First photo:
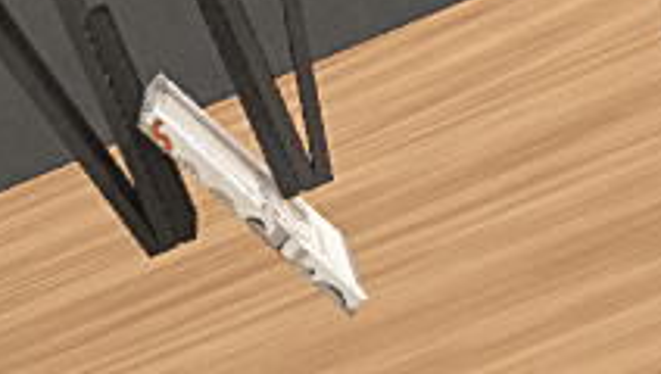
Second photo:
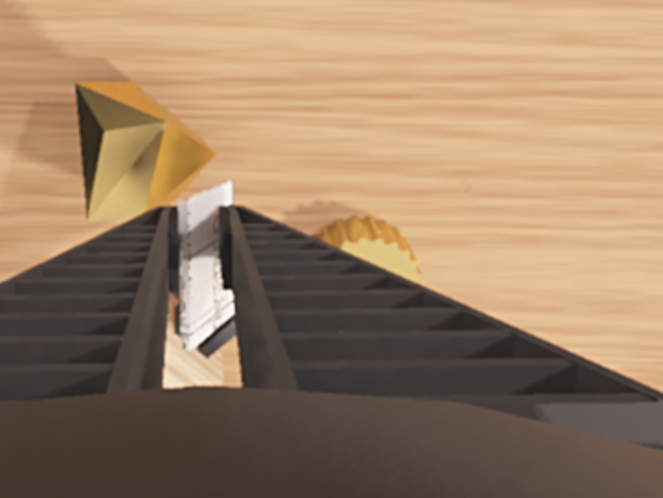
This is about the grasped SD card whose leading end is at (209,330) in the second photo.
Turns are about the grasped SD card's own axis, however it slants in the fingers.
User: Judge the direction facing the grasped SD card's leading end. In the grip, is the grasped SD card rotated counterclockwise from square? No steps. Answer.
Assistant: yes
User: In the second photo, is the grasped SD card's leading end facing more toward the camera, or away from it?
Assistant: away
